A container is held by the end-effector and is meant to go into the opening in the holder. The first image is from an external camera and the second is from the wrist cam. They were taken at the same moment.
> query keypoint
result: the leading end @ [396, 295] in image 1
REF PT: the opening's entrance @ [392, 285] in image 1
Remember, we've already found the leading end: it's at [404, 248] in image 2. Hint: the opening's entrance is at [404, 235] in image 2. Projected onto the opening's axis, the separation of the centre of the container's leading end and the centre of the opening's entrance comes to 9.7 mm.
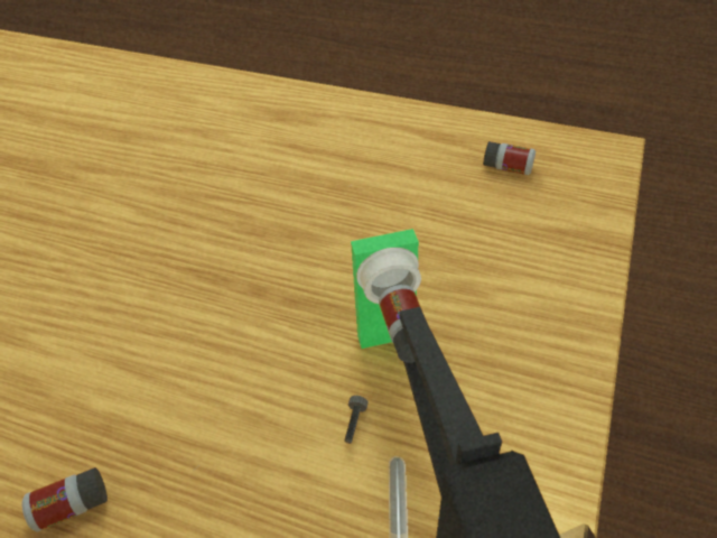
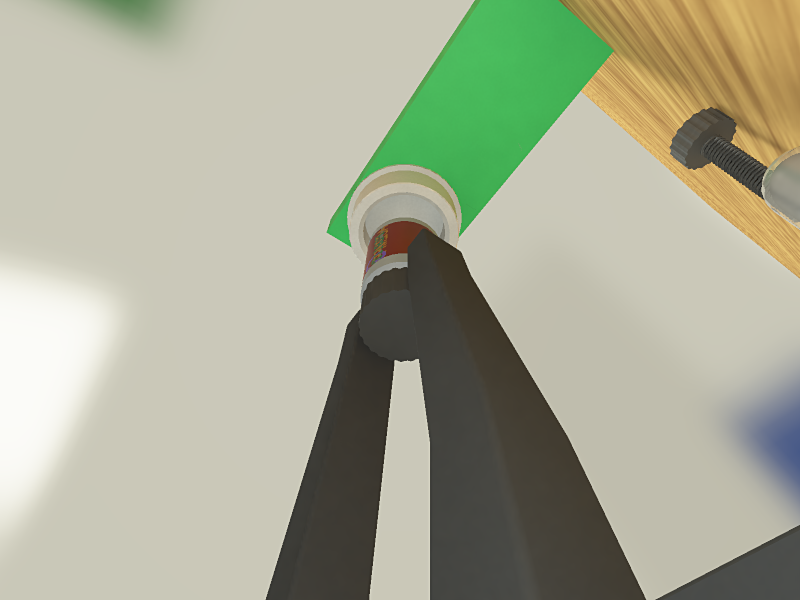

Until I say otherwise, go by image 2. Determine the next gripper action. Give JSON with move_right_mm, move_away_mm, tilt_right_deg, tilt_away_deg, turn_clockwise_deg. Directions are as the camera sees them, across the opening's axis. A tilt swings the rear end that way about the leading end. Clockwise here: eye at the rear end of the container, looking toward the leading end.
{"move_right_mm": -0.4, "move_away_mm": -0.4, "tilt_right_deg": 0, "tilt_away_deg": 0, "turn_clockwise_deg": 0}
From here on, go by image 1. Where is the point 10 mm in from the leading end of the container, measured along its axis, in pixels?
[400, 306]
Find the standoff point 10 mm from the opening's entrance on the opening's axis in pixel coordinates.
[396, 296]
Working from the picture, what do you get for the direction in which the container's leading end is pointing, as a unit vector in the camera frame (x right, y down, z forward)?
[-0.24, -0.72, 0.65]
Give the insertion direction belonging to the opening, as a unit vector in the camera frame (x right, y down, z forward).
[-0.23, -0.72, 0.65]
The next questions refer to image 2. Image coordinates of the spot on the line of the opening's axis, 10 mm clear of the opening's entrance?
[403, 248]
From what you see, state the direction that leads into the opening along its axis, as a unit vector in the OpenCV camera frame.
[0.02, -0.55, 0.84]
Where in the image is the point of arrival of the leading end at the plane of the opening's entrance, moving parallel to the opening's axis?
[405, 236]
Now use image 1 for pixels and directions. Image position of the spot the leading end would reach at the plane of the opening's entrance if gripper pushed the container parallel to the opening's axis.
[392, 285]
